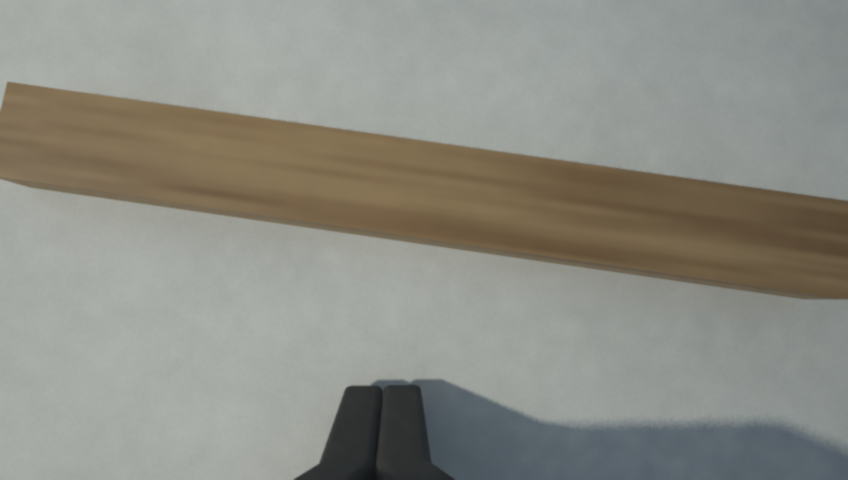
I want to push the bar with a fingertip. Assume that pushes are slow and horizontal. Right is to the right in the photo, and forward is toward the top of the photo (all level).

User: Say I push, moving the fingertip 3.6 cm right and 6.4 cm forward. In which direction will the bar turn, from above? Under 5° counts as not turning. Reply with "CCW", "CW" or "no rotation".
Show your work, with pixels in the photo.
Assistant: The push goes from [383, 404] to [531, 140].
In the photo, it goes mostly up.
The center of mass is at [420, 194].
The push's line passes right of the center of mass.
Pushing up, right of the center of mass, turns it counterclockwise.
Answer: CCW
